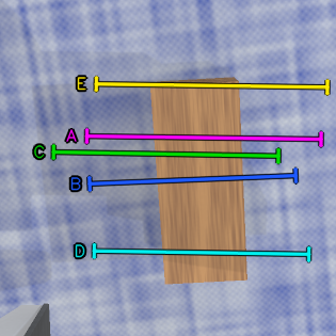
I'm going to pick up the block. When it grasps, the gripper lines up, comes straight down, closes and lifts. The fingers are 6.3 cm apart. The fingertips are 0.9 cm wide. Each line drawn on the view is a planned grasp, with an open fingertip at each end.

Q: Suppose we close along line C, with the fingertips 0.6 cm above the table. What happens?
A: It's held firmly, and lifts cleanly.
